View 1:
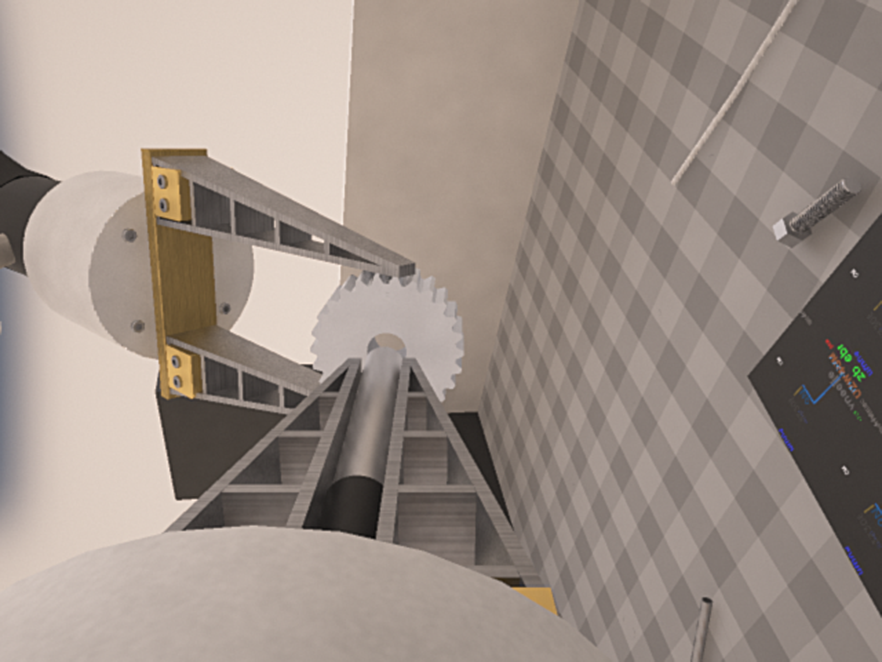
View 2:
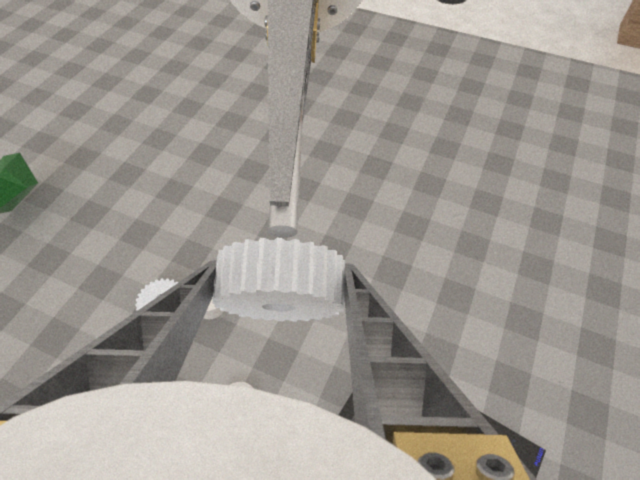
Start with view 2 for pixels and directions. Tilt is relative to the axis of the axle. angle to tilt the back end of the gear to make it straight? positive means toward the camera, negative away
+3°
